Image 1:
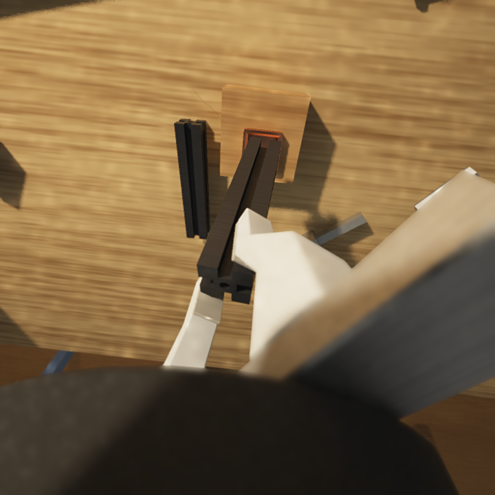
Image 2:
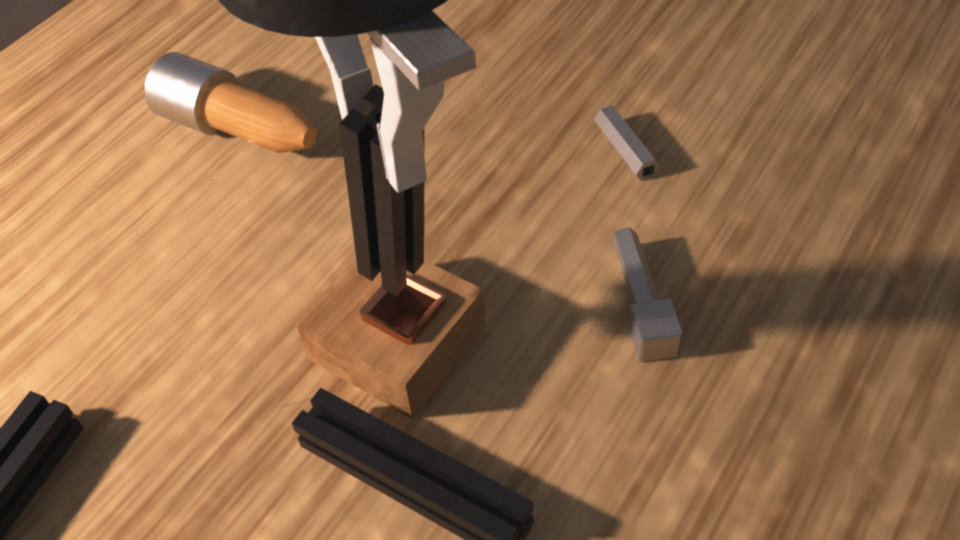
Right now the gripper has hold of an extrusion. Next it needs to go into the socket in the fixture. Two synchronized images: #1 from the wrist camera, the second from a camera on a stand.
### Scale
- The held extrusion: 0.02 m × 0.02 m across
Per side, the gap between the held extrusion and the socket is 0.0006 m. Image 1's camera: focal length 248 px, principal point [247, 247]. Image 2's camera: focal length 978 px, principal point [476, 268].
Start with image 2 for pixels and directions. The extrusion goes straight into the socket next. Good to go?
Not yet. Tilt the extrusion's tail end 4° to the left and 12° further from the camera, pivoting on its tip. Move the extrusion 1.8 mm to the right and 4.4 mm nearer to the camera. Then push it straight in.
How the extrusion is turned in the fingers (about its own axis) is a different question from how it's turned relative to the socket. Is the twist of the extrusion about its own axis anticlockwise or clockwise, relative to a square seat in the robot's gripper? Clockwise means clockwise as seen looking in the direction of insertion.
anticlockwise
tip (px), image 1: [264, 154]
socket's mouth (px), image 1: [261, 151]
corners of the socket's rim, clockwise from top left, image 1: [248, 134], [278, 138], [273, 167], [245, 164]
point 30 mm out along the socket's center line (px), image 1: [259, 165]
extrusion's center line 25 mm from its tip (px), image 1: [258, 174]
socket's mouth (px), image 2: [402, 303]
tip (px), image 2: [391, 267]
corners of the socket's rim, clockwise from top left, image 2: [397, 277], [436, 297], [407, 330], [368, 309]
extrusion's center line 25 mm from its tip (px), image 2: [389, 237]
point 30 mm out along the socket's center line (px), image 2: [394, 259]
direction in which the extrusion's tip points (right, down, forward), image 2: [-0.05, 0.47, 0.88]
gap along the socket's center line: 20.1 mm
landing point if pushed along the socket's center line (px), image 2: [396, 296]
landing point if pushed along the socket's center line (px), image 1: [264, 145]
